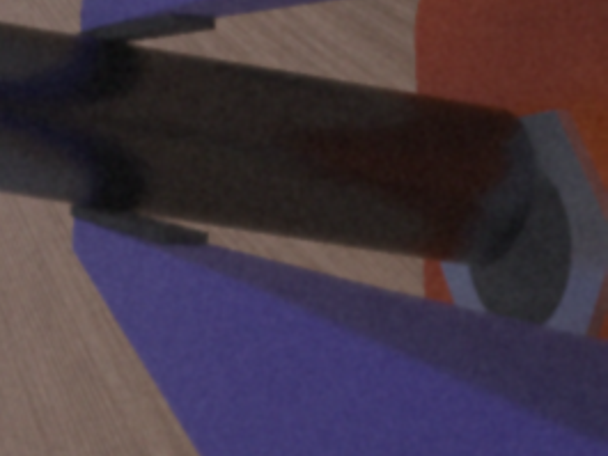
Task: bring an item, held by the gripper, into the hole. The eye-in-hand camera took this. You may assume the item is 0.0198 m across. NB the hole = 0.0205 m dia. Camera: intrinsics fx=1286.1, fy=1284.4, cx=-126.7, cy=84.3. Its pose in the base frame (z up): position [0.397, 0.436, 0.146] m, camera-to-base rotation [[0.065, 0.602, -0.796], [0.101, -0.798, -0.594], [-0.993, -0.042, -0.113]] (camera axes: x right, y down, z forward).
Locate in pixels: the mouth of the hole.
[515, 244]
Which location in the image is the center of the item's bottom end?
[483, 186]
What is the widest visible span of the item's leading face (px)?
162
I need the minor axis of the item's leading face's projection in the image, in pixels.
95
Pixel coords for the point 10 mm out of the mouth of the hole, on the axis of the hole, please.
[435, 242]
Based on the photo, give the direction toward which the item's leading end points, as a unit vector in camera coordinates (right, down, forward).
[0.98, 0.16, 0.11]
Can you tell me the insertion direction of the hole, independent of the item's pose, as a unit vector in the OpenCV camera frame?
[0.99, 0.04, 0.11]
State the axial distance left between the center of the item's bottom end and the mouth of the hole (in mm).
1.3
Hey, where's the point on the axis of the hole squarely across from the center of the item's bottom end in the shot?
[505, 244]
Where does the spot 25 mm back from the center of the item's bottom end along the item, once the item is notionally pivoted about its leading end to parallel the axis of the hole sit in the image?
[287, 179]
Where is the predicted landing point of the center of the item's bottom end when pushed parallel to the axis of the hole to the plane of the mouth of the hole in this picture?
[493, 186]
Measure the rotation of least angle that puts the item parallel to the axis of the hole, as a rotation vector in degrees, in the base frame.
[5, 4, 0]
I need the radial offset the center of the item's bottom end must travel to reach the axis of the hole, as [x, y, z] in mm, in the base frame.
[7.7, -2.3, 0.0]
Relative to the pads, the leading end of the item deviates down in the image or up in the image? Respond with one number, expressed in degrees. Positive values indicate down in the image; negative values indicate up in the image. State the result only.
+7
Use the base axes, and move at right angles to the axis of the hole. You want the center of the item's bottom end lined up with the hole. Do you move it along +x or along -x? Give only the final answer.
+x
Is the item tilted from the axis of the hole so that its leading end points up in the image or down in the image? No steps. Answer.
Down
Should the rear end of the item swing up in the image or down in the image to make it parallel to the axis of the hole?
Down
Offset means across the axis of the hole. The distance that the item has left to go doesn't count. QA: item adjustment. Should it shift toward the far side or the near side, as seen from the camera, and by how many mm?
Near side, 4.3 mm
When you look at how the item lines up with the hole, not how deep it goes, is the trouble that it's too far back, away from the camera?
Yes
